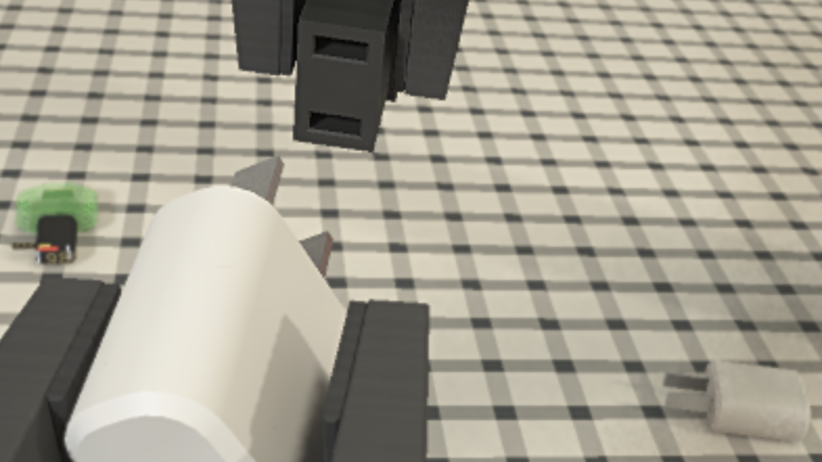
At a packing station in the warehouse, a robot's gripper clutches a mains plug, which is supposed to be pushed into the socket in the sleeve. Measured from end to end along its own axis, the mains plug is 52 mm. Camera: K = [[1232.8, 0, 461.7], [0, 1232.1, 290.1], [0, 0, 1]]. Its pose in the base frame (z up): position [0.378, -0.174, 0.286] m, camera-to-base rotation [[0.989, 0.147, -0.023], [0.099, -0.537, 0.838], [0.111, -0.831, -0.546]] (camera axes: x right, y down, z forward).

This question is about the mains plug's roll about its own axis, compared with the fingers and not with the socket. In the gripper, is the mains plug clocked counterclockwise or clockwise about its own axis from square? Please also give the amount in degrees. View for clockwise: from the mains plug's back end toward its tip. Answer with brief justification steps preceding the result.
Across its tip, its midline runs from [264, 212] to [307, 196]
Square in the fingers, that would run from [261, 203] to [310, 205]
So it's rolled about 26° counterclockwise
Answer: counterclockwise, 26°
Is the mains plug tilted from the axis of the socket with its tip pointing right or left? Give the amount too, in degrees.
left, 2°
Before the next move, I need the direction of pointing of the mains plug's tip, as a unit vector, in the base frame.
[-0.06, 0.99, 0.11]
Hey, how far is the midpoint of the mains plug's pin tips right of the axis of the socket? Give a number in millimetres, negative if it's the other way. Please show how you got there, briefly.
Tip at [285, 204], socket at [337, 88]
Gap along the axis ≈ 30.9 mm
Pushed straight in, it lands at [323, 88]
Its miss has a component of 13.3 px left
Scale that way ≈ 6.83 px/mm
Offset = 13.3 / 6.83 = 1.9 mm
Answer: -1.9
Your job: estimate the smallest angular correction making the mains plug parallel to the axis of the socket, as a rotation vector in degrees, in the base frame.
[-2, 0, -1]
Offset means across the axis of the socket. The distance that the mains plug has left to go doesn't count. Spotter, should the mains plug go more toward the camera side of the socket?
Yes
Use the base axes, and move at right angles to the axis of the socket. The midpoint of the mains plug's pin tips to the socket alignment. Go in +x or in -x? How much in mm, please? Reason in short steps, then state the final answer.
Move right ≈ 1.9 mm, along [0.97, 0.06, -0.22]
Move away from the camera ≈ -0.7 mm, along [-0.23, 0.08, -0.97]
x: 1.9 × 0.97 + -0.7 × -0.23 = 2.0 mm
Answer: +x, 2.0 mm
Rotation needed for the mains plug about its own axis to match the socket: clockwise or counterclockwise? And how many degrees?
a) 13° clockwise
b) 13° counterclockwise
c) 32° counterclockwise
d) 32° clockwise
d
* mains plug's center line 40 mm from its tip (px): [225, 429]
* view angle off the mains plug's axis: 37°
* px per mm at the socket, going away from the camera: 5.9
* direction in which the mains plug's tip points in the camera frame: [0.05, -0.64, 0.77]
